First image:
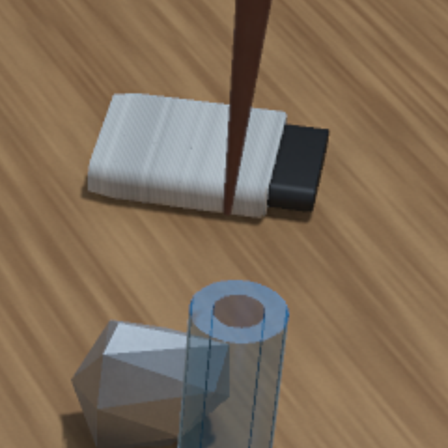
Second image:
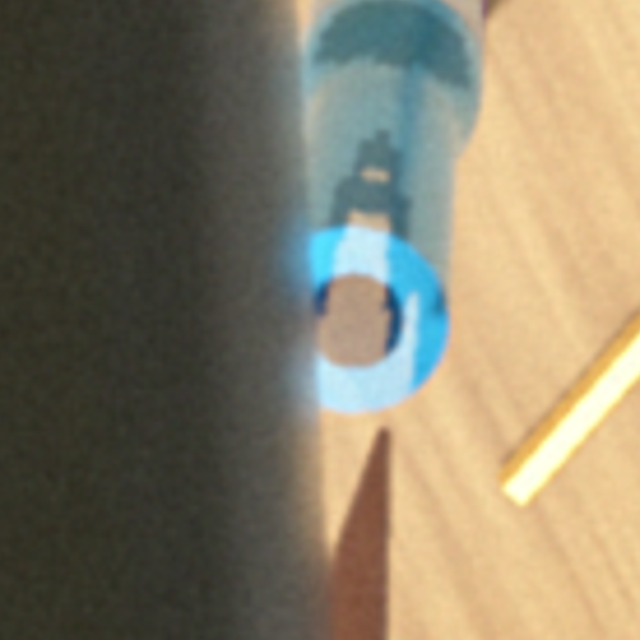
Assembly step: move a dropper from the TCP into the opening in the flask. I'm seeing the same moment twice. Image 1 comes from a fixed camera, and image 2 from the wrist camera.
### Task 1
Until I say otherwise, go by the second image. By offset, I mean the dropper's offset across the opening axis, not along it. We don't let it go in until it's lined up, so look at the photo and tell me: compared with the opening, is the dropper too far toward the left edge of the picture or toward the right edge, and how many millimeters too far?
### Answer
Toward the right edge, 2.9 mm
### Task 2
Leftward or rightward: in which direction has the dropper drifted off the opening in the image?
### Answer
Rightward
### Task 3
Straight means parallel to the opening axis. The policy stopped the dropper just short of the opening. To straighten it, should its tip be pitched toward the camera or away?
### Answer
Its tip should be pitched toward the camera.
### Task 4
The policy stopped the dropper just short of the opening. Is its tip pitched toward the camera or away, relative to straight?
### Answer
Its tip is pitched away from the camera.
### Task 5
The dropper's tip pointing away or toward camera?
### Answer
away
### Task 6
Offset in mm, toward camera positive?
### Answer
-2.7 mm
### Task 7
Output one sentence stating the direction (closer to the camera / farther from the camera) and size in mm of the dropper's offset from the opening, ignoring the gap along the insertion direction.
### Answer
The dropper is 2.7 mm farther from the camera.
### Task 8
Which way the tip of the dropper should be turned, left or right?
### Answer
It should be turned to the left.
